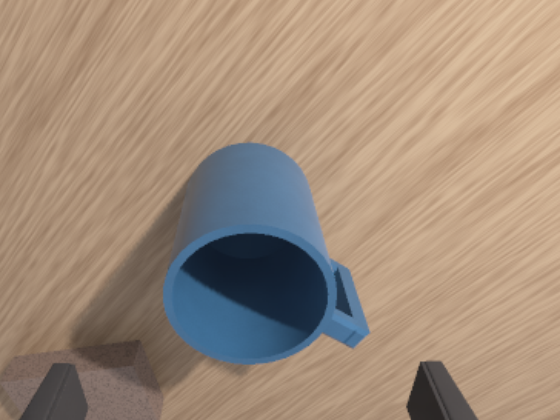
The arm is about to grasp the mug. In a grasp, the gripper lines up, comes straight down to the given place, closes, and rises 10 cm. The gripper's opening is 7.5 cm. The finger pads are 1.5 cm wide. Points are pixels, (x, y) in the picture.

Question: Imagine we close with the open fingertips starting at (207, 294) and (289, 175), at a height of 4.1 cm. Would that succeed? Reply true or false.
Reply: true
